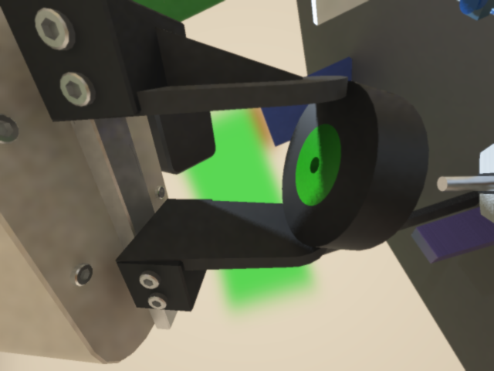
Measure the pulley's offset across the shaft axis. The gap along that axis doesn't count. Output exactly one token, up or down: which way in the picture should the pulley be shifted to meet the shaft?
down
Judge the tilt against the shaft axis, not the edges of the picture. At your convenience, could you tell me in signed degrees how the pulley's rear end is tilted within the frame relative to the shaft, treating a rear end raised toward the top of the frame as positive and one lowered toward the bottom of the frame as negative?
+9°
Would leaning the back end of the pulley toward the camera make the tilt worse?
Yes
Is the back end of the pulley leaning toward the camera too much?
Yes
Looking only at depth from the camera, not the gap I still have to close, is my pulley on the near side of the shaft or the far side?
It's on the near side.
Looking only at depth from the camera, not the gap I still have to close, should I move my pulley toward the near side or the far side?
Toward the far side.
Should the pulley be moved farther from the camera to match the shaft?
Yes
